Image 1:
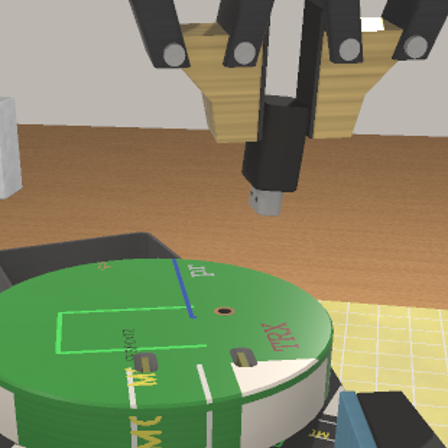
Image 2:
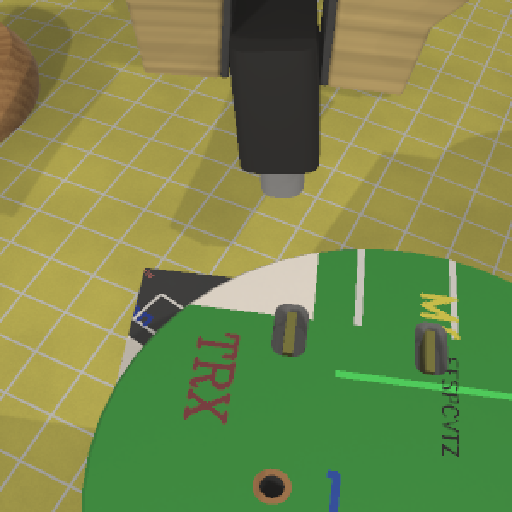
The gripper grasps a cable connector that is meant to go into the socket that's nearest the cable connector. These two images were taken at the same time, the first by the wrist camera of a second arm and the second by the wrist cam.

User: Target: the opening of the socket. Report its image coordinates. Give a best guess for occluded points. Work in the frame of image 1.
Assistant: [243, 357]
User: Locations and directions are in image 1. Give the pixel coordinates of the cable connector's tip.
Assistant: [263, 209]
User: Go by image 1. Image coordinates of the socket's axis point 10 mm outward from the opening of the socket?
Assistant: [244, 322]
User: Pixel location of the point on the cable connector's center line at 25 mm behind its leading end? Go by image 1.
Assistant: [280, 105]
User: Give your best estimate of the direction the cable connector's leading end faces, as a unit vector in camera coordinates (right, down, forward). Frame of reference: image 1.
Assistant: [-0.10, 0.90, 0.42]
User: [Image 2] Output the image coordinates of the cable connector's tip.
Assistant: [283, 171]
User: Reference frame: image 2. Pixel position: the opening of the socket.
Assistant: [290, 329]
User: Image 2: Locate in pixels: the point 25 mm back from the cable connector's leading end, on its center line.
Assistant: [275, 23]
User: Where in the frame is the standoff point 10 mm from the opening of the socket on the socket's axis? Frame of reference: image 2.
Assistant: [295, 295]
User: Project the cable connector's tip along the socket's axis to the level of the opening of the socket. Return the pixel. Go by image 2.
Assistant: [266, 333]
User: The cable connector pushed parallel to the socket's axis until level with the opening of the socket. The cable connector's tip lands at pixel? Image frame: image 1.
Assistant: [257, 353]
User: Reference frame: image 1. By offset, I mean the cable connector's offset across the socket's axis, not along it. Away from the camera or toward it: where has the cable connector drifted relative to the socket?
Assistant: Away from it
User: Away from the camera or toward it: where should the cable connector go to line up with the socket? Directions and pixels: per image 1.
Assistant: Toward it
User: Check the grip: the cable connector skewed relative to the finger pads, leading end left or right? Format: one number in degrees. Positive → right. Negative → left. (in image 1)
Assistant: -7
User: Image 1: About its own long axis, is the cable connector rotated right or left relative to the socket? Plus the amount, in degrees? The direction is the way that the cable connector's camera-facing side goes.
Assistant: Right, 3°
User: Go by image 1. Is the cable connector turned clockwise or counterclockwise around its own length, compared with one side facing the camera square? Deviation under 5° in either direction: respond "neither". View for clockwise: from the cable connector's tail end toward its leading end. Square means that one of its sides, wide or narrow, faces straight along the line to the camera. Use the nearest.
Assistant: Counterclockwise
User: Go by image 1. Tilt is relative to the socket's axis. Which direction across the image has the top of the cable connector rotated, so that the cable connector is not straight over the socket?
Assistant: Right
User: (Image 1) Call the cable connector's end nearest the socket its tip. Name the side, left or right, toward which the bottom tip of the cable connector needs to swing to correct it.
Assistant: right
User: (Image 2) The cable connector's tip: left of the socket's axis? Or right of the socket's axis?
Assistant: Left
